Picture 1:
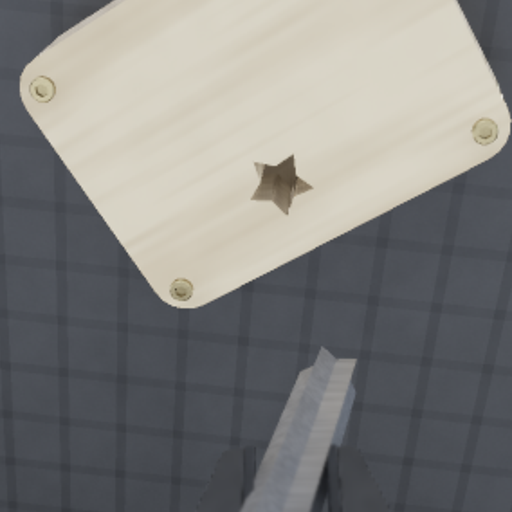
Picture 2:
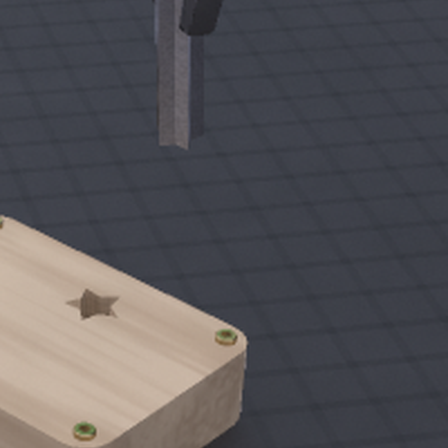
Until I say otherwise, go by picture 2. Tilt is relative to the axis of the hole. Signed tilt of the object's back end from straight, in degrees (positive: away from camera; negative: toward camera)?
-8.7°
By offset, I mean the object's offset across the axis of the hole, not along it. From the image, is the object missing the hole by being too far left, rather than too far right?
No
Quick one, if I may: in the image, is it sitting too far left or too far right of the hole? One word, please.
right
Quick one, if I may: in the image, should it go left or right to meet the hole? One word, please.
left
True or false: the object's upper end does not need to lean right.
false
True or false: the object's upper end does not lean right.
true
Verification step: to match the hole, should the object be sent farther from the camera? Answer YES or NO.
NO
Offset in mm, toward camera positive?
-20 mm
